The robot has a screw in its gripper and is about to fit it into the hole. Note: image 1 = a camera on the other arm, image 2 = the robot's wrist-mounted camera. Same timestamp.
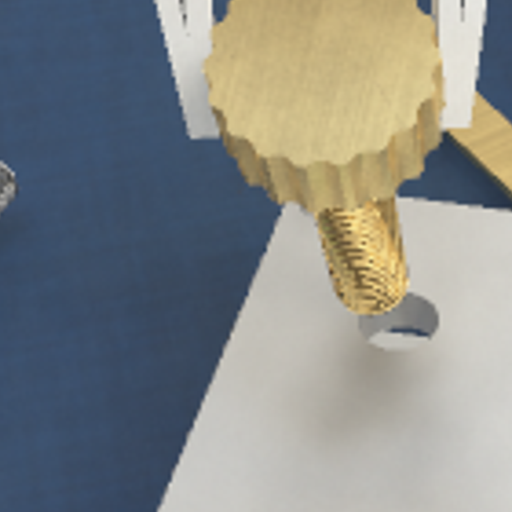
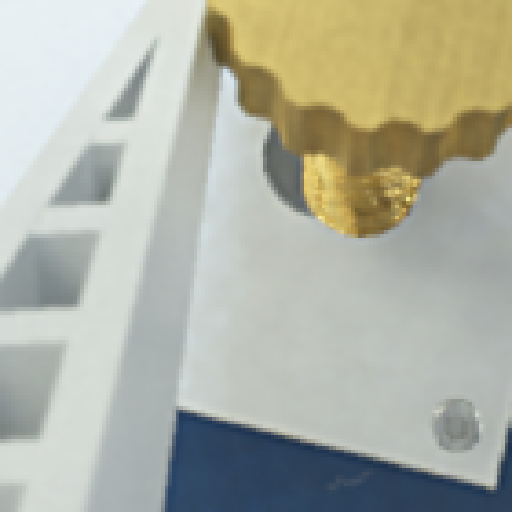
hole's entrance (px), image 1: (398, 320)
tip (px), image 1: (371, 282)
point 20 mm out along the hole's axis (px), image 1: (391, 223)
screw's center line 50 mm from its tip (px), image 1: (330, 100)
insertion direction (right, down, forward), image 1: [0.01, 0.58, 0.81]
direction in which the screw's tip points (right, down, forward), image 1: [0.04, 0.27, 0.96]
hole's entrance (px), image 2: (323, 156)
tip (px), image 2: (360, 183)
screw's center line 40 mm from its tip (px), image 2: (383, 36)
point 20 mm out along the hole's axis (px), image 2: (319, 163)
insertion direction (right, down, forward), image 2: [0.02, 0.09, 1.00]
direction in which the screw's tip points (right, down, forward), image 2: [-0.02, 0.43, 0.90]
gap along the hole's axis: 5.9 mm
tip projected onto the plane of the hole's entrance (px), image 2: (360, 180)
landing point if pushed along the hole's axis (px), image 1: (373, 310)

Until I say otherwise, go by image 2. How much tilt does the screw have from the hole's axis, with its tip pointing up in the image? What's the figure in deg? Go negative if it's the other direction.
-20

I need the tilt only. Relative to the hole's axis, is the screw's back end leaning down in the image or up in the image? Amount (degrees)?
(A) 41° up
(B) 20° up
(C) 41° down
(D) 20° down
B

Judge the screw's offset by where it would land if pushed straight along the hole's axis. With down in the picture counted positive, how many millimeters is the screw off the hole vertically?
2.5 mm

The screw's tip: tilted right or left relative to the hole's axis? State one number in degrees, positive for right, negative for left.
-2

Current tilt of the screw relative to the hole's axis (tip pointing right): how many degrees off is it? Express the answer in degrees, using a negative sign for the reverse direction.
-2

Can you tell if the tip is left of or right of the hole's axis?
right

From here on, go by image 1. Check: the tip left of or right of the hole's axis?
left

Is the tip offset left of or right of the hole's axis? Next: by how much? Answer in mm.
left, 3.8 mm
